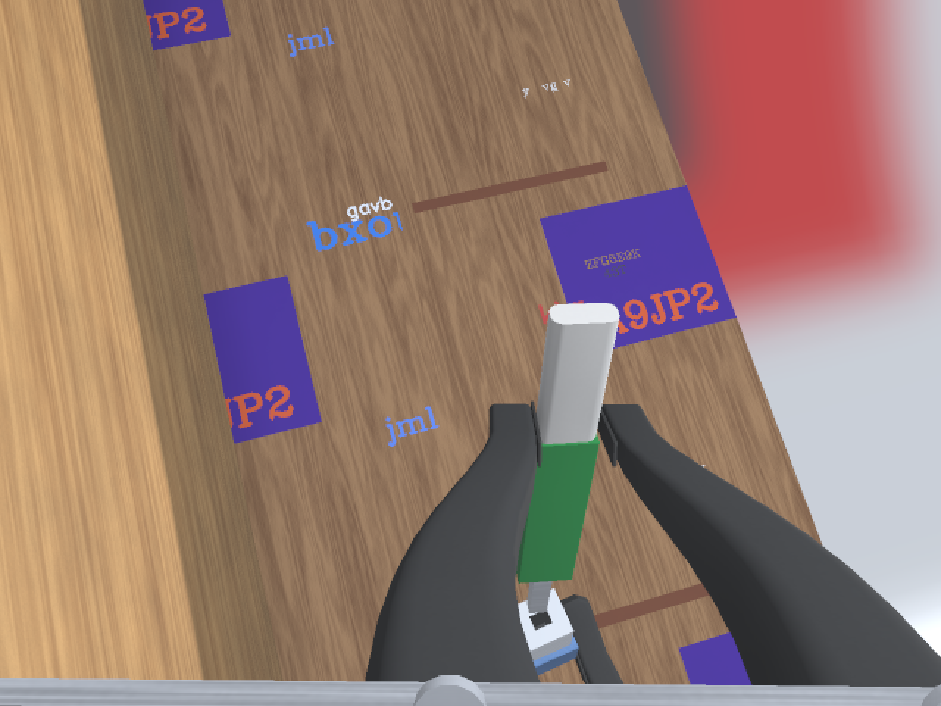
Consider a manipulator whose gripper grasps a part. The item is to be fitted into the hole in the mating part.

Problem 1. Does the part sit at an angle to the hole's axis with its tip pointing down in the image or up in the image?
down
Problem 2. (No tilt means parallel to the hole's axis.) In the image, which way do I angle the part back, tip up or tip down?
Tip up
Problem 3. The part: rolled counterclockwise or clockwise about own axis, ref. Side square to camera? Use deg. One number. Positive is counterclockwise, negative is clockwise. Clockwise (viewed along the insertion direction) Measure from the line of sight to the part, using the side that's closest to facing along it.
18
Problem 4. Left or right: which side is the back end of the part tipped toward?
Right
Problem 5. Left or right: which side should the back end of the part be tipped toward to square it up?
Left
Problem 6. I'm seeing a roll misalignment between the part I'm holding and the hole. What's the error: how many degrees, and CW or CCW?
16° CW
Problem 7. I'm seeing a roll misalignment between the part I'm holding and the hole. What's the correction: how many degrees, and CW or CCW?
16° CCW
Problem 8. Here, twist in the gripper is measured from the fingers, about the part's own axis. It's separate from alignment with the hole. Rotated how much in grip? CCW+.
+8°
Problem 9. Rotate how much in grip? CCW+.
-8°
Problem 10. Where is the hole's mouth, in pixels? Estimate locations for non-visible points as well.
(540, 619)
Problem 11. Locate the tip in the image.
(536, 607)
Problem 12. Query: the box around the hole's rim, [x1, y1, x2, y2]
[529, 609, 552, 630]
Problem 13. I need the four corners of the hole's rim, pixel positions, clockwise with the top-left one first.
(529, 616), (546, 609), (552, 622), (535, 630)
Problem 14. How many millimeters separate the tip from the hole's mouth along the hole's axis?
Can't tell exactly from nearly end-on: probably 0 to 22 mm. A look from the side would settle it.
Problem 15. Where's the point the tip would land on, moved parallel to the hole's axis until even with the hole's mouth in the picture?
(536, 618)
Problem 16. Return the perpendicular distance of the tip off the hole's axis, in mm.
1 mm
